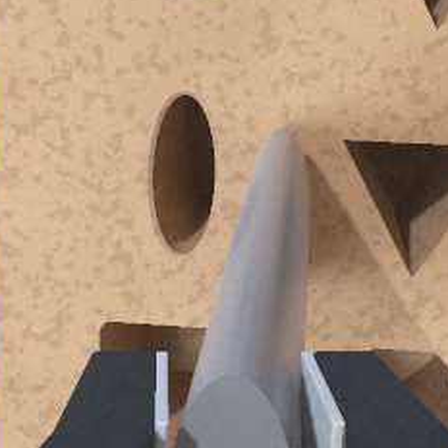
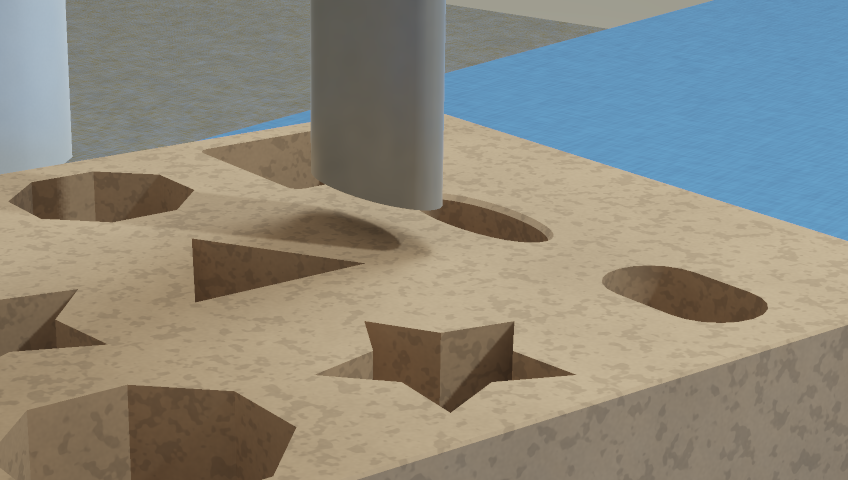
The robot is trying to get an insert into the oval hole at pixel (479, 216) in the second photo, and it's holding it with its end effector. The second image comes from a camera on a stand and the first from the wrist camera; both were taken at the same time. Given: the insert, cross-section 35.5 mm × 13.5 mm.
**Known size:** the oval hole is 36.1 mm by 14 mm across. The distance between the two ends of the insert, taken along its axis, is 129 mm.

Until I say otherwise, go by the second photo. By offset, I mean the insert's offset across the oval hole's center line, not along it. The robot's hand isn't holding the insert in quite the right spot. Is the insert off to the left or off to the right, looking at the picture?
It's off to the left.
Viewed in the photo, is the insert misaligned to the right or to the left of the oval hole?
Left
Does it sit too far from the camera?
No.
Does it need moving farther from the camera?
Yes.
